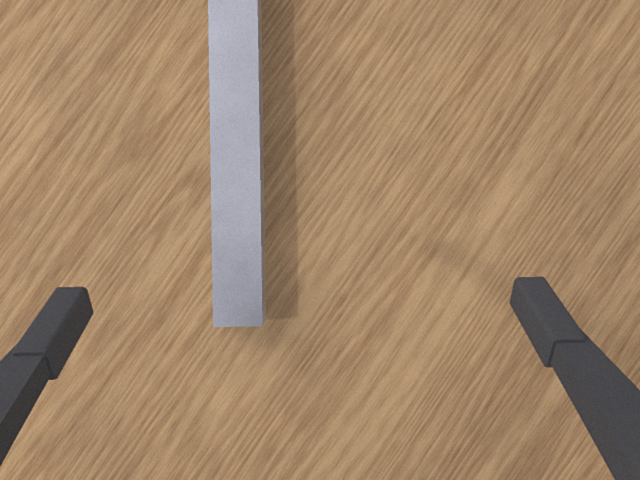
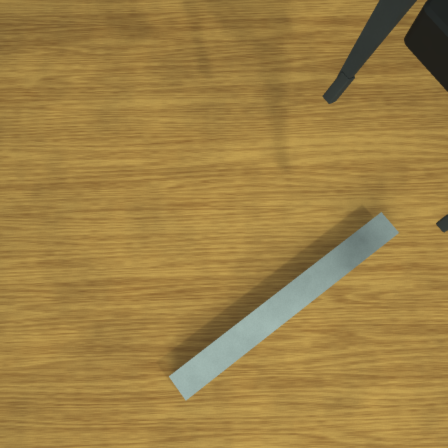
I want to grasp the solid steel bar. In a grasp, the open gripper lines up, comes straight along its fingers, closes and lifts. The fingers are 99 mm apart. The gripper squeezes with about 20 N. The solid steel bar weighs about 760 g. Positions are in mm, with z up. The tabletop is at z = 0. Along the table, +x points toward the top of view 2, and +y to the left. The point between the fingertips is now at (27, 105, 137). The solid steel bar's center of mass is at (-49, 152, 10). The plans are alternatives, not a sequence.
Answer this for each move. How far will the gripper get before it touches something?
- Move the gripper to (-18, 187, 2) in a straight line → About 141 mm
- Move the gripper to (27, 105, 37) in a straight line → All the way
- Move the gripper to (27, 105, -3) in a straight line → About 136 mm
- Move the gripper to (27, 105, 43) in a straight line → All the way
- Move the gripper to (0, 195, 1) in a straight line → About 142 mm
